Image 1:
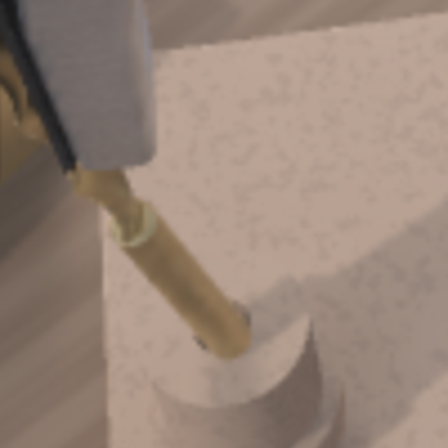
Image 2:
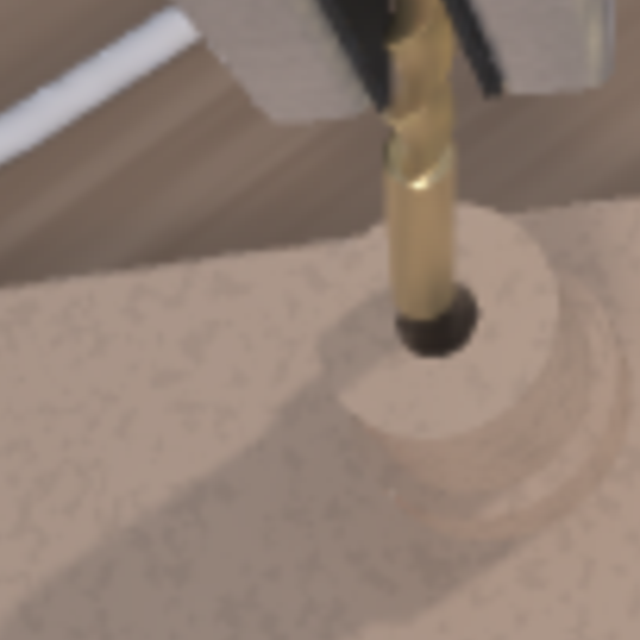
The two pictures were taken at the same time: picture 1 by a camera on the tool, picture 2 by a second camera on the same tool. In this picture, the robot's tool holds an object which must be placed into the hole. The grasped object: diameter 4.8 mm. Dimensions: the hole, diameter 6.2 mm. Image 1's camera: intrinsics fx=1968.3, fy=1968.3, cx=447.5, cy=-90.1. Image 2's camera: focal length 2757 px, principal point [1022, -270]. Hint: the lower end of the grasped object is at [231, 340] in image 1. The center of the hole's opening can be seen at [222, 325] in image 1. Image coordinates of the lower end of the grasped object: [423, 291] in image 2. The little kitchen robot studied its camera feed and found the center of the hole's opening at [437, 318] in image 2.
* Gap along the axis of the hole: 0.5 mm
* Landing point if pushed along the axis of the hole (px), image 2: [424, 293]
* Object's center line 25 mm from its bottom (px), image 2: [419, 172]
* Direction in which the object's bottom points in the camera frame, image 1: [0.23, 0.56, 0.80]
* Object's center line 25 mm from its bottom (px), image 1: [146, 239]
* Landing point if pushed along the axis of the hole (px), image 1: [232, 342]
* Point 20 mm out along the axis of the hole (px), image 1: [195, 238]

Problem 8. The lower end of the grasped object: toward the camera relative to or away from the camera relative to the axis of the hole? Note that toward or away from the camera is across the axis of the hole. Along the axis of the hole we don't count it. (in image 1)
Toward

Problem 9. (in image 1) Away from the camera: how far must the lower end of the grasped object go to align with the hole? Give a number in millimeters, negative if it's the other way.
2.2
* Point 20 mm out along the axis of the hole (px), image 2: [377, 233]

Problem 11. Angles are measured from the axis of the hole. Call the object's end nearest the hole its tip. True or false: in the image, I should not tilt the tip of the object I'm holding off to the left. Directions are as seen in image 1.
False
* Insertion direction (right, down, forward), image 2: [0.02, 0.48, 0.88]

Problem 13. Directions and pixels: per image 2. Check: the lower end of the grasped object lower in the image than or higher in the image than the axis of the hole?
Higher

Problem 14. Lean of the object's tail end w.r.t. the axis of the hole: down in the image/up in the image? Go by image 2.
Up

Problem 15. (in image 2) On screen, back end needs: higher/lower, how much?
Lower, 2°
